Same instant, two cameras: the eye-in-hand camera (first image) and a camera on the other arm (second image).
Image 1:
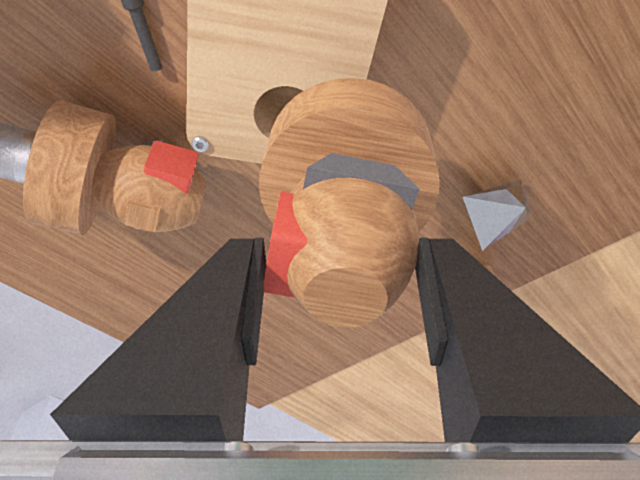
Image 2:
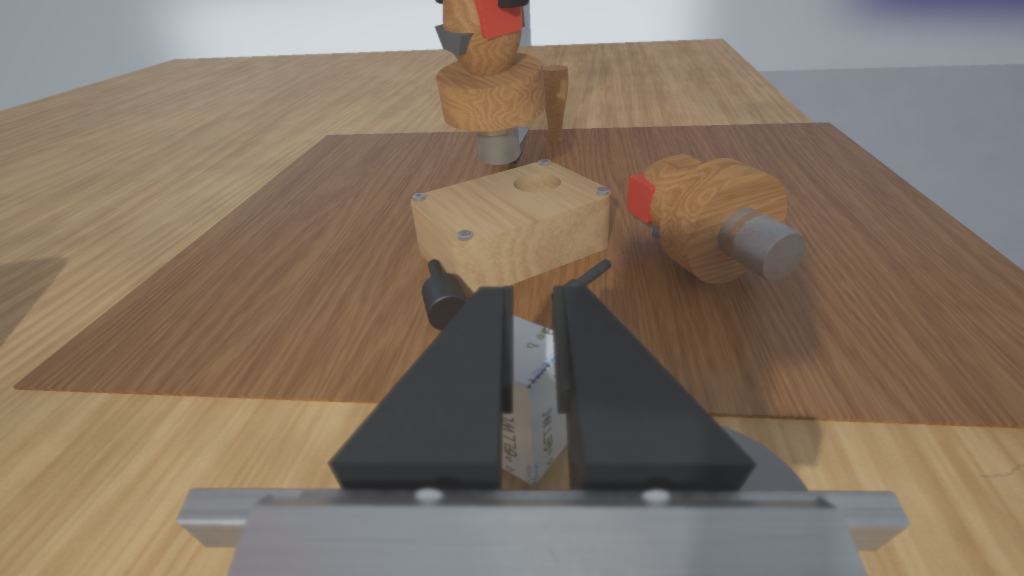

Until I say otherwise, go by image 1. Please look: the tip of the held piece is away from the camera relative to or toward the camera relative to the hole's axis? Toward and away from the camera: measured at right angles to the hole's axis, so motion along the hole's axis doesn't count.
Toward

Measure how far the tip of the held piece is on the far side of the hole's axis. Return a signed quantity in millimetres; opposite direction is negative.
-5

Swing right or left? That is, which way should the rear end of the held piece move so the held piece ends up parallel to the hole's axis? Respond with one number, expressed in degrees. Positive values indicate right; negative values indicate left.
3

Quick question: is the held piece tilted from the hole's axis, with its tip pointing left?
No

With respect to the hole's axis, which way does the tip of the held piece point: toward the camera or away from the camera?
Away

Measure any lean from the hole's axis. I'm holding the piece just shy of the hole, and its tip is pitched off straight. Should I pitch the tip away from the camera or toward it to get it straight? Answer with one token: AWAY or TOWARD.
TOWARD
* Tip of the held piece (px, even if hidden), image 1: [350, 121]
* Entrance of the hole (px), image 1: [286, 116]
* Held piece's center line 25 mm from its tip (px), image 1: [349, 157]
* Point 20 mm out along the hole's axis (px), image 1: [283, 147]
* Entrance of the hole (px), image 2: [537, 182]
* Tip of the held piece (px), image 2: [500, 156]
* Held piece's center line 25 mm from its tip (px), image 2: [494, 109]
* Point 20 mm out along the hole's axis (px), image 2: [535, 144]
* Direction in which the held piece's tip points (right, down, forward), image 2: [0.11, 0.76, 0.64]
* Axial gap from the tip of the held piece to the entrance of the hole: 10 mm
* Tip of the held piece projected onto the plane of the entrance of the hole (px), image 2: [501, 174]
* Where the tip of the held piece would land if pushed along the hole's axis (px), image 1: [349, 105]
